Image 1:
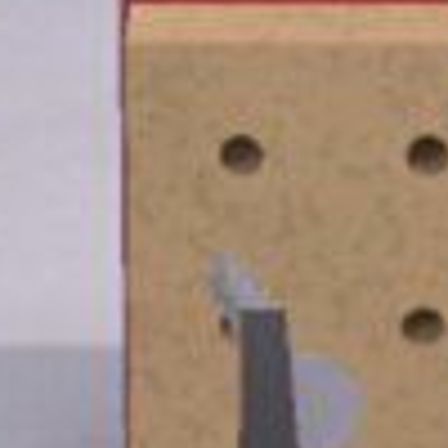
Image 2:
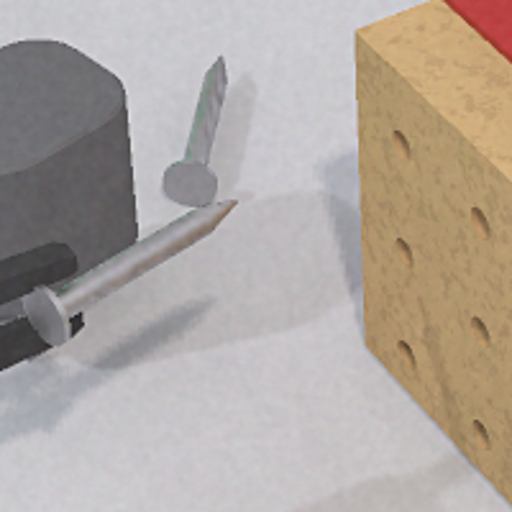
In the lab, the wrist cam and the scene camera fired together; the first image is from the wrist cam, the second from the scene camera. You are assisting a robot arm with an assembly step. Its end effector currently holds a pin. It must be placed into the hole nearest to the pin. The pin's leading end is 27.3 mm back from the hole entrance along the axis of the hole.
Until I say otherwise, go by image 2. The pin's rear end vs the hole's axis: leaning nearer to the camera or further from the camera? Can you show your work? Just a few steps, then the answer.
If it were straight, the pin would be seen about 69° from end-on
It's seen about 60° from end-on
Its rear end leans 69 - 60 = 9° nearer to the camera, so its tip points further from the camera
=> nearer
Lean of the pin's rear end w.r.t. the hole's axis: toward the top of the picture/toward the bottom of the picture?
down
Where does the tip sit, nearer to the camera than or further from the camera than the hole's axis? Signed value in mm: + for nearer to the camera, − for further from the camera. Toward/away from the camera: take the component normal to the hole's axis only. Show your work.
Image 2: tip at (236, 201), hole at (402, 146)
Image 1: tip at (216, 252), hole at (241, 156)
Let g be the gap along the axis, d the offset away from image 2's camera, and s the offset downward in image 2
s ≈ -1.8 mm
In image 2 it looks 25.8 mm out along the axis: 0.91 g + 0.4 d = 25.8
In image 1 it looks -2.7 mm across the axis (right is positive): -0.74 d + 0.67 s = -2.7
Solving: g = 27.5 mm, d = 2.0 mm
=> -2.0
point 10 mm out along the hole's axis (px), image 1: (241, 188)
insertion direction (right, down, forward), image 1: [0.00, -0.26, 0.96]
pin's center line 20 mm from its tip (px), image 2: (133, 262)
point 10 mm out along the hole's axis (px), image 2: (345, 169)
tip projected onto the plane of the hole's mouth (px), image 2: (392, 136)
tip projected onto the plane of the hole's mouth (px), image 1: (217, 156)
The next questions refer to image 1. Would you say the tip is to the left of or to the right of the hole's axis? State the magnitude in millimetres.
2.7 mm left
